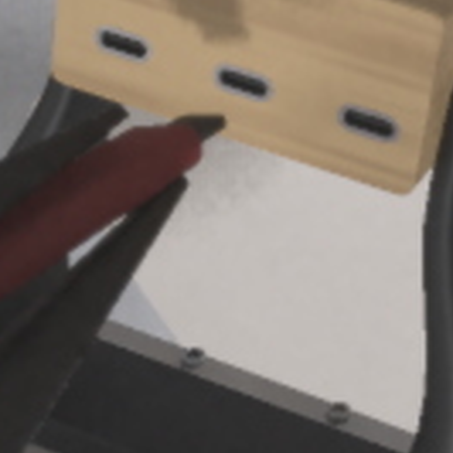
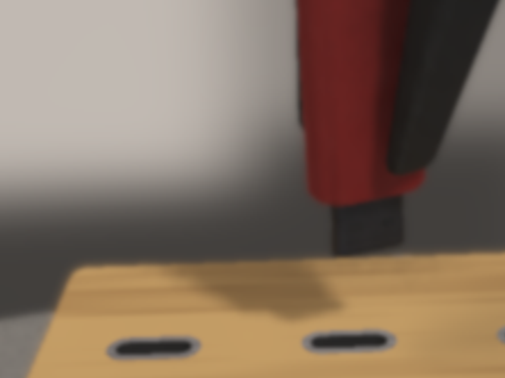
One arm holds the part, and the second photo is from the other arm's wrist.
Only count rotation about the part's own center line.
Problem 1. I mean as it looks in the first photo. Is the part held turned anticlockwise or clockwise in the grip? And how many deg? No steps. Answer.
26° clockwise

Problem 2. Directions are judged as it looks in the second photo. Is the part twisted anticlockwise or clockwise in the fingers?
Clockwise
